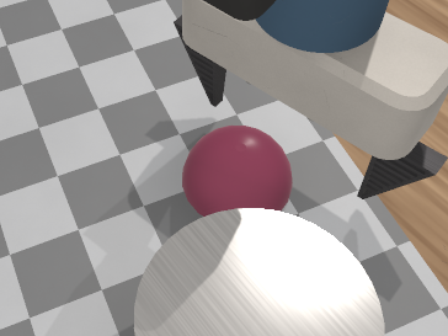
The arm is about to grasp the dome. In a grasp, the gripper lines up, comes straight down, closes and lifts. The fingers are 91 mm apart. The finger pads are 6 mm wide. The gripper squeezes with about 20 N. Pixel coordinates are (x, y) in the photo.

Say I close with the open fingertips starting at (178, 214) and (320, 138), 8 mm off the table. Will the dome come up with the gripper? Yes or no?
Yes
